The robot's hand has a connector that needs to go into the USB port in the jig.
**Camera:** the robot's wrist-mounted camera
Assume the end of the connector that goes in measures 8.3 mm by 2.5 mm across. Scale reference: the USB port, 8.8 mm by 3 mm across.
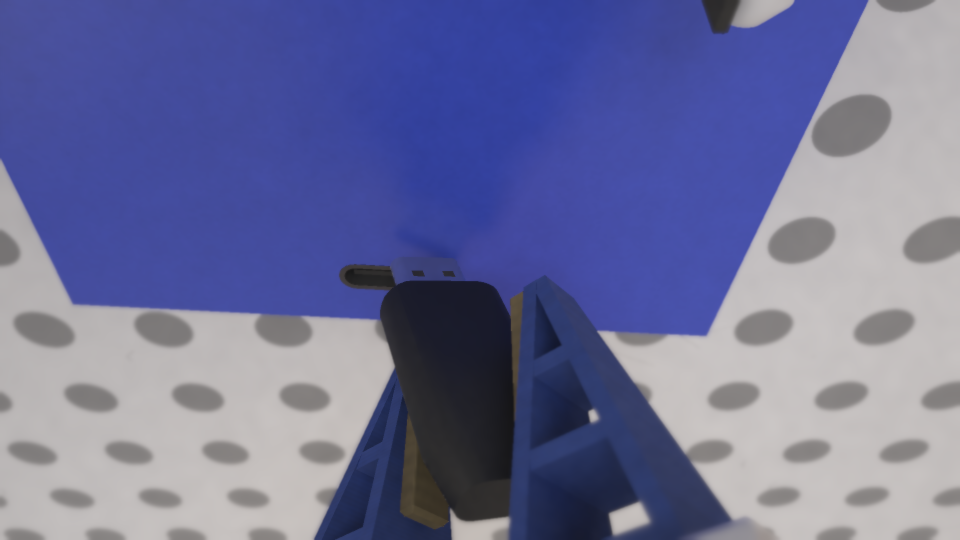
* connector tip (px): [424, 264]
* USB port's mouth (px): [380, 277]
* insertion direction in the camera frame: [0.00, -0.72, 0.70]
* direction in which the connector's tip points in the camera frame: [-0.30, -0.61, 0.73]
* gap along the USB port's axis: 2 mm
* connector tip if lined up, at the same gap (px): [379, 286]
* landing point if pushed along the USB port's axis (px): [424, 255]

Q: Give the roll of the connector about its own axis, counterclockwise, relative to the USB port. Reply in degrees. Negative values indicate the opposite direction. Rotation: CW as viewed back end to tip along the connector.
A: -12

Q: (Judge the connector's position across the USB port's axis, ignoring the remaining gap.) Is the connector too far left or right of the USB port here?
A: right

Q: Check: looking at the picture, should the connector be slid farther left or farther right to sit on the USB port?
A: Farther left

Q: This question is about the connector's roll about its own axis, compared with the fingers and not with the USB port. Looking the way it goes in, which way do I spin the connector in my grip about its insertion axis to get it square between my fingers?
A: Clockwise

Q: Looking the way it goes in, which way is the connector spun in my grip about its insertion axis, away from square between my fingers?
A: Counterclockwise

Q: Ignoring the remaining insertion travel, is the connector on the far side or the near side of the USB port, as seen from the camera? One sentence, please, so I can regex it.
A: It is on the near side.

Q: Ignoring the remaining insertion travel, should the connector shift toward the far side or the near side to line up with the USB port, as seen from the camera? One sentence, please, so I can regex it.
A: It should shift toward the far side.

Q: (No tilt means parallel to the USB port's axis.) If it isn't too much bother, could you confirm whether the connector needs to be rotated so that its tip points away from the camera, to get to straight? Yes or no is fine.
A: No

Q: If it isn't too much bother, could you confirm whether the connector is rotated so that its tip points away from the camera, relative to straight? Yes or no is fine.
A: Yes

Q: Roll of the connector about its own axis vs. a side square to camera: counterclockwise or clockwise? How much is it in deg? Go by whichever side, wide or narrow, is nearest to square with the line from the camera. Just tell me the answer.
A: 29° clockwise

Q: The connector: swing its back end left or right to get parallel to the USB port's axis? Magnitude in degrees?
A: 16° left

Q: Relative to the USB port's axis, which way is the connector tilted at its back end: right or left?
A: right
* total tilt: 18°
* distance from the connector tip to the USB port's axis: 7 mm
